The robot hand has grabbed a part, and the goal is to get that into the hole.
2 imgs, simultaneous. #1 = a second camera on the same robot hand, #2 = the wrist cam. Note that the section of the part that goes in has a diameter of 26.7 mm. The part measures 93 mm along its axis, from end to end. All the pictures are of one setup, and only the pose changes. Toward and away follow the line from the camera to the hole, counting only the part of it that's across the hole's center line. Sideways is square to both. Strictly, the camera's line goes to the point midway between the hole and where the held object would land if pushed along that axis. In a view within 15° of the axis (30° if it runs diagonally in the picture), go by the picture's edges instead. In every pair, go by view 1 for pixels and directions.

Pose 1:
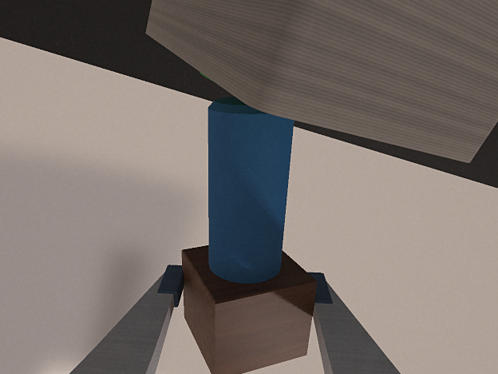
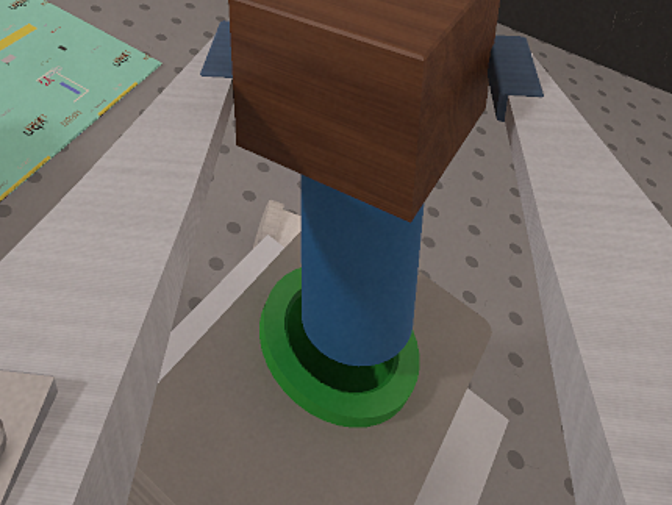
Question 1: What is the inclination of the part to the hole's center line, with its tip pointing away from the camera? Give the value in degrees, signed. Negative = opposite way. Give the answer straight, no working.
+0.1
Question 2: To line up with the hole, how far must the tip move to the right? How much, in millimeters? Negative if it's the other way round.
+2.5
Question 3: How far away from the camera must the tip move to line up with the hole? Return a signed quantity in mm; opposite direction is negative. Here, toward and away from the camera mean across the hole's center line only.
-2.0
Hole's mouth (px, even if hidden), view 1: (262, 91)
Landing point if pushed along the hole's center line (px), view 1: (255, 88)

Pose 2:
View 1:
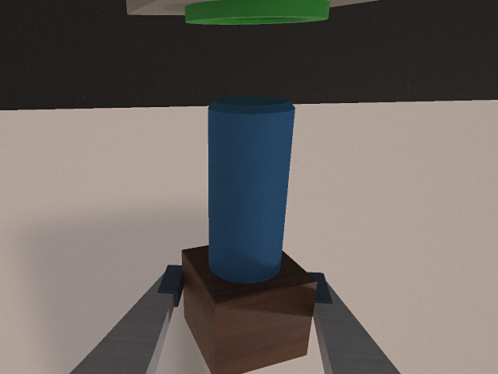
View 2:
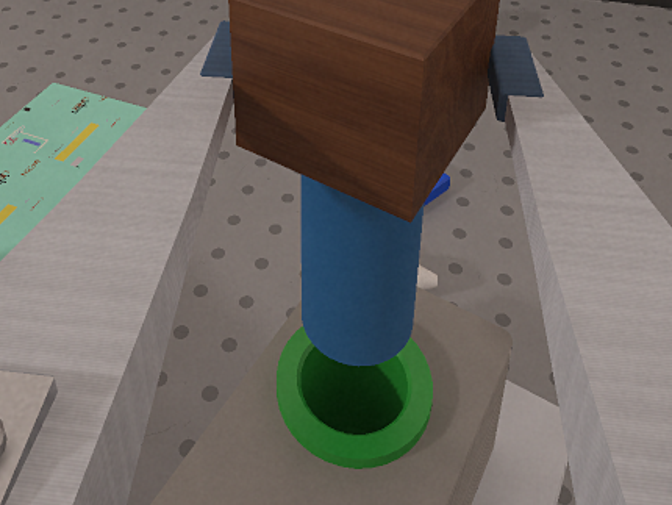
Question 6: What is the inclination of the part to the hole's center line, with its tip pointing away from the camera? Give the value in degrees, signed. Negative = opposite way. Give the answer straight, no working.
0.0
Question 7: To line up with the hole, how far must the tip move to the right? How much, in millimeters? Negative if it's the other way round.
+0.1
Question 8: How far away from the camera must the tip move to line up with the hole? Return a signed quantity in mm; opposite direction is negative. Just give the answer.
-0.2
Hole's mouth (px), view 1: (255, 21)
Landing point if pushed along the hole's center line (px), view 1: (254, 21)

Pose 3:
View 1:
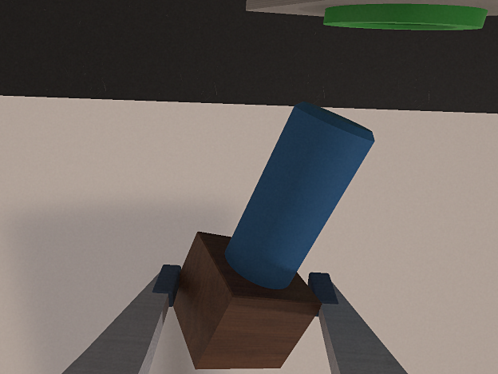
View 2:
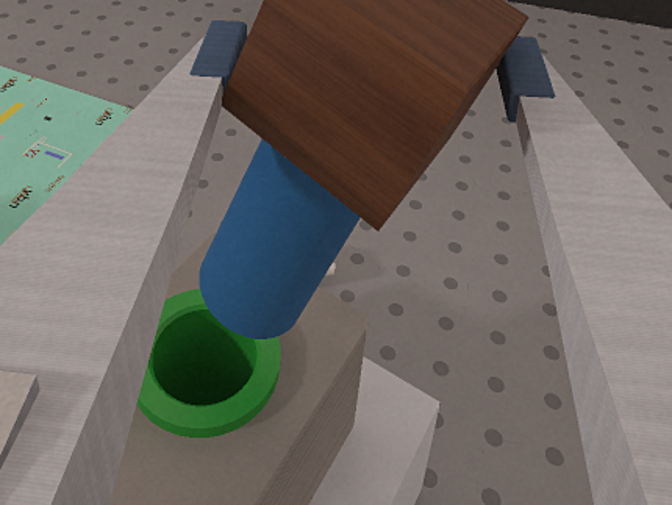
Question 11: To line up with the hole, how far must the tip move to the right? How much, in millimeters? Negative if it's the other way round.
+10.8
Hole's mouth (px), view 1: (397, 26)
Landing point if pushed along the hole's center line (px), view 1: (355, 24)

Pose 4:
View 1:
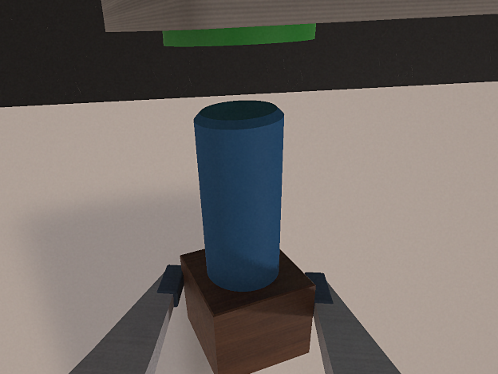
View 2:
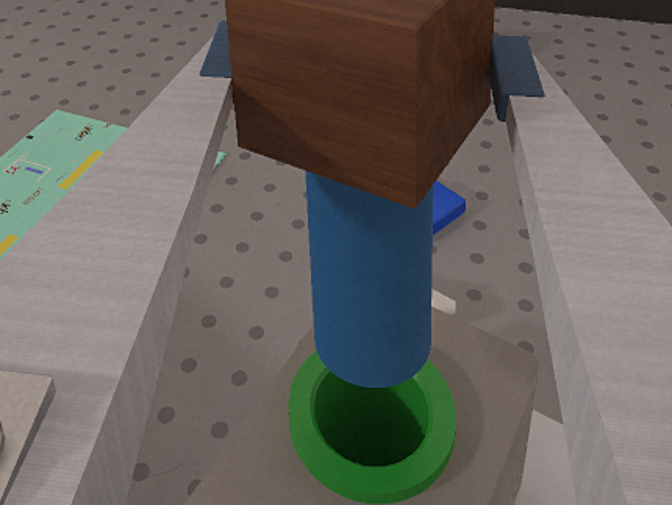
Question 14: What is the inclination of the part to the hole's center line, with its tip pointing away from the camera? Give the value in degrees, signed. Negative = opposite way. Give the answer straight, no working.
-3.2
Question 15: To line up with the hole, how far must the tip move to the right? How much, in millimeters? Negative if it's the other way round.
-0.2
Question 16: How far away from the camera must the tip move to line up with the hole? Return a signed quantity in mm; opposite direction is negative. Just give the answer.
-2.4
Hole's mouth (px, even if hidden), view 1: (237, 41)
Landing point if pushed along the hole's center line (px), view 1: (238, 41)

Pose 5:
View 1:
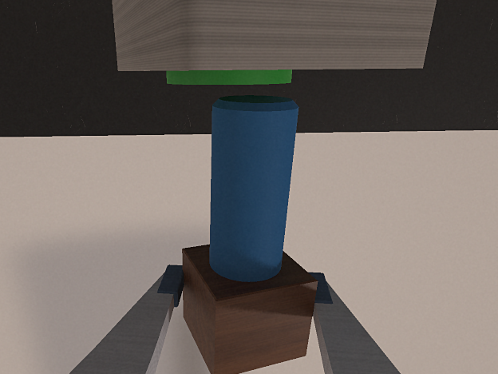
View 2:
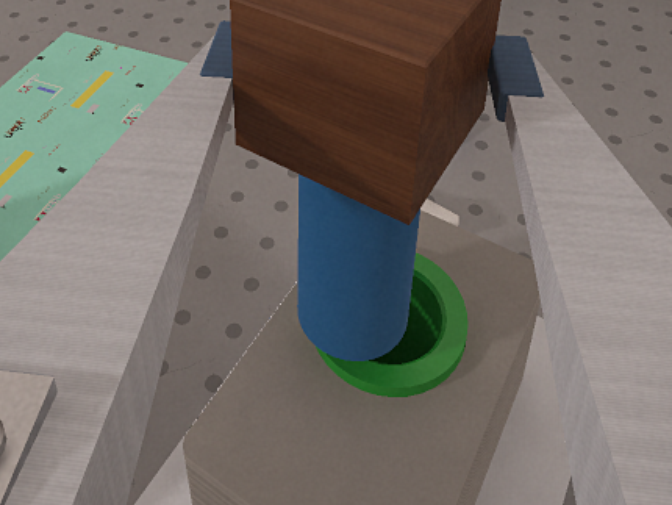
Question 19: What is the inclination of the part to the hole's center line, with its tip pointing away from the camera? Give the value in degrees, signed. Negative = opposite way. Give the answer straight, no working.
-2.0
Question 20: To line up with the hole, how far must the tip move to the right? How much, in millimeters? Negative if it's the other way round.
-8.7
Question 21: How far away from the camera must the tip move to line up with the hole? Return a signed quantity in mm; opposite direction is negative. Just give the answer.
+5.8
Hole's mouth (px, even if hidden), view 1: (228, 82)
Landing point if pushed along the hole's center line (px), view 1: (256, 83)
